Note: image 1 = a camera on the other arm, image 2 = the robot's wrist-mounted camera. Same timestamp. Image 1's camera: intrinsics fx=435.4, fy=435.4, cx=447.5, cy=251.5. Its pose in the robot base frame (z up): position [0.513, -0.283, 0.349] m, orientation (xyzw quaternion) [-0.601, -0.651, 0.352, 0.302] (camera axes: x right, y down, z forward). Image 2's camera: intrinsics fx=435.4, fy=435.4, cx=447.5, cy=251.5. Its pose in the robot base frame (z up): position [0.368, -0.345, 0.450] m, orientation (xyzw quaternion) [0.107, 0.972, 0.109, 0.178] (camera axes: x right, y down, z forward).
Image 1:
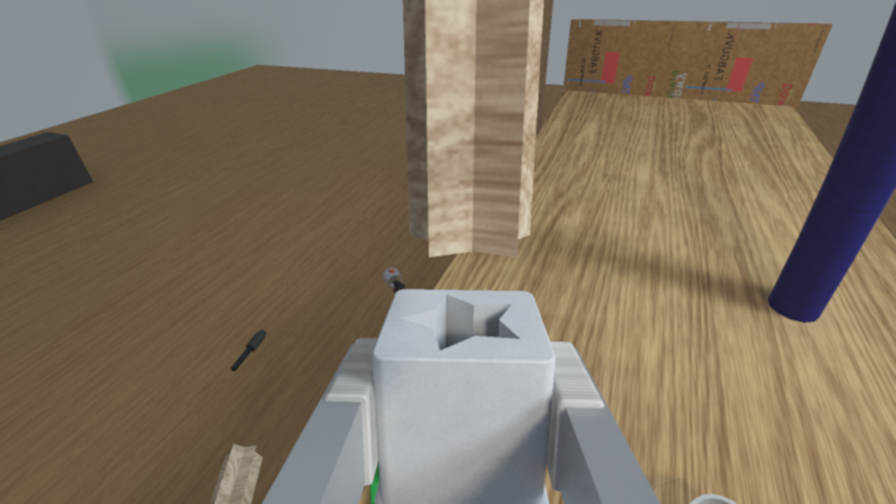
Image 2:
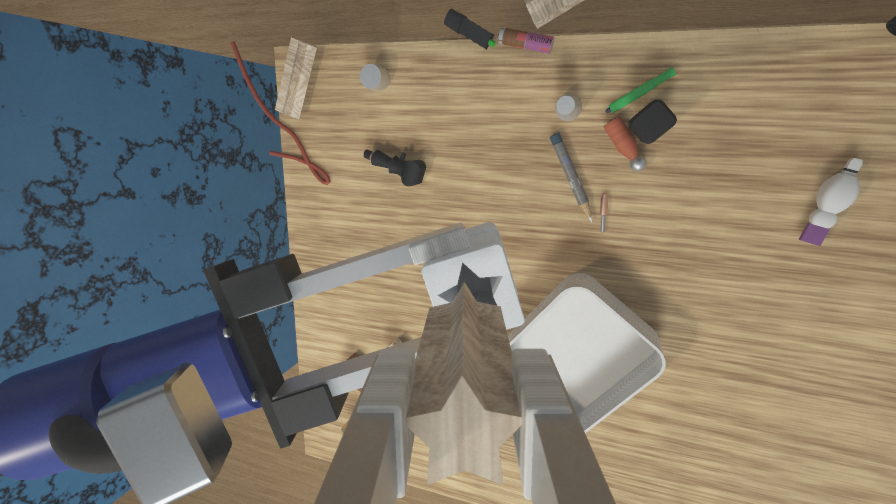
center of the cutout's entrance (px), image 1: (463, 319)
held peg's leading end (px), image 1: (470, 240)
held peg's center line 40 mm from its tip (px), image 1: (473, 46)
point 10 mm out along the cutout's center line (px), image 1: (463, 282)
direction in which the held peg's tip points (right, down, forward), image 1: [0.00, 0.95, 0.31]
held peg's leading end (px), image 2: (465, 317)
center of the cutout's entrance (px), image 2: (473, 296)
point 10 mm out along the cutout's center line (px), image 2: (473, 302)
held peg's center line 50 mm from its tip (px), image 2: (464, 376)
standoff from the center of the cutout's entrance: 21.8 mm
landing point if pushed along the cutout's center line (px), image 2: (465, 301)
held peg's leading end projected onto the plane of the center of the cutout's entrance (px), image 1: (469, 327)
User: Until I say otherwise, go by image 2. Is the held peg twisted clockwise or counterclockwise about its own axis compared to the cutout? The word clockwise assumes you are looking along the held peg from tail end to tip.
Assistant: clockwise
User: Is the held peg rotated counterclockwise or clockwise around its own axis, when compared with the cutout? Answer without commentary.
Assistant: clockwise
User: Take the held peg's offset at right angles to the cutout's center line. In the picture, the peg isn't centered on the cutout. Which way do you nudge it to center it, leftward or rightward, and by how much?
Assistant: Rightward, 3.6 mm
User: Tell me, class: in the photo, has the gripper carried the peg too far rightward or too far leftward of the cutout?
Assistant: It has carried it too far leftward.
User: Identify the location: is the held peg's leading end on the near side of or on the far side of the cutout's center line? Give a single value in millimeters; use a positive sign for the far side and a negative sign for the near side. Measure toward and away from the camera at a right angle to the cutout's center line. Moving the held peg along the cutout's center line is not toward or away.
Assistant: 2.5
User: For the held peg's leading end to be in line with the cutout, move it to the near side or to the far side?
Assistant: near side
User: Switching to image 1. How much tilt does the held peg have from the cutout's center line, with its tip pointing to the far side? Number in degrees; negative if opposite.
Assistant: 0
